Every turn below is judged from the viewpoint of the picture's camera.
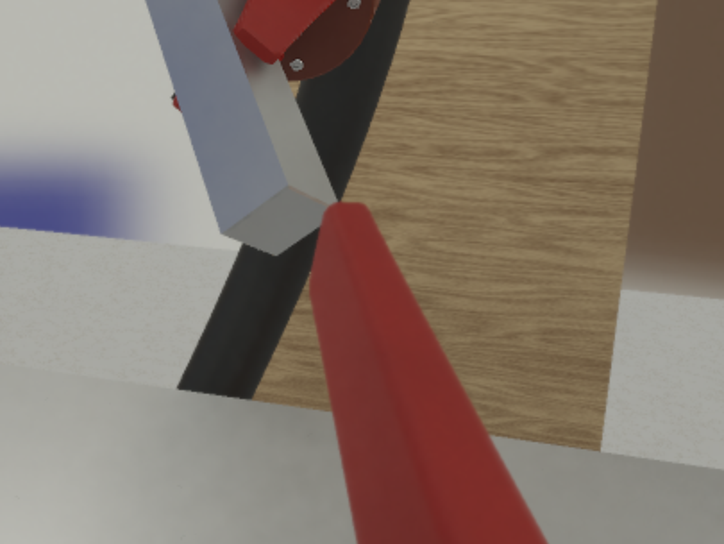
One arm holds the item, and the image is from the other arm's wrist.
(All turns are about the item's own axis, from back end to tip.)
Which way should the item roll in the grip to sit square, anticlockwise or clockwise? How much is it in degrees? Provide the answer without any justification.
anticlockwise, 9.8 degrees
